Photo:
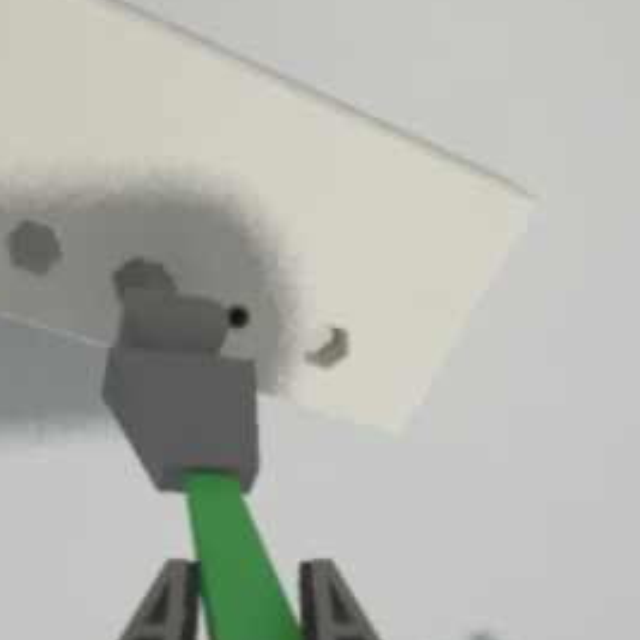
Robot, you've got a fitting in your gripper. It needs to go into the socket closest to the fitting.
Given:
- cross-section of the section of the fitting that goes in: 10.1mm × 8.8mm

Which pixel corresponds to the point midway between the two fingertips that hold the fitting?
[249, 571]
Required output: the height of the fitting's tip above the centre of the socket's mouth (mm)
1.1
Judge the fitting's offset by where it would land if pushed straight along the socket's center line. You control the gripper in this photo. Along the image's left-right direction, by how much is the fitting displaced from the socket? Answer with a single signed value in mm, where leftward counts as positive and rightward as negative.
-2.6 mm
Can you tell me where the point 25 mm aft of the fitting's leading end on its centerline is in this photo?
[177, 370]
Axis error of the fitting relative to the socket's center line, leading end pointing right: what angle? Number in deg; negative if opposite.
-8
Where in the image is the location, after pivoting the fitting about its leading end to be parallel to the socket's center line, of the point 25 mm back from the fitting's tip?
[156, 348]
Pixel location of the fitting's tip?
[153, 291]
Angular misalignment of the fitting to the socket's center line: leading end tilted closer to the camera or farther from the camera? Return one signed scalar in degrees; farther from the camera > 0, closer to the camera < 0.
-10
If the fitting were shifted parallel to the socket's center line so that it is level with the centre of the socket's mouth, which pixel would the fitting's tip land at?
[153, 289]
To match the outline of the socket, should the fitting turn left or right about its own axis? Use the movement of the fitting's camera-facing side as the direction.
right
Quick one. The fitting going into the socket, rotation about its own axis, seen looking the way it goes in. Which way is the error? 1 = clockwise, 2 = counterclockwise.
2
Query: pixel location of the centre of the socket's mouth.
[140, 284]
